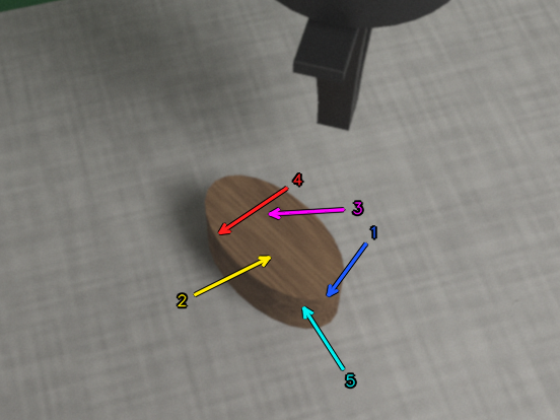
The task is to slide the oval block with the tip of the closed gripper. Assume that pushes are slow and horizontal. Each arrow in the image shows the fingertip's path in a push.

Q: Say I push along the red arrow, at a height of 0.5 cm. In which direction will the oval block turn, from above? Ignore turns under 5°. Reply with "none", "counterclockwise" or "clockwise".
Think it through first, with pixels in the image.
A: The push goes from [286, 188] to [220, 232].
In the image, it goes mostly left.
The center of mass is at [272, 251]. Projected to the push's height, it's at [272, 262].
The push's line passes above the center of mass.
Pushing left, above the center of mass, turns it counterclockwise.
Answer: counterclockwise
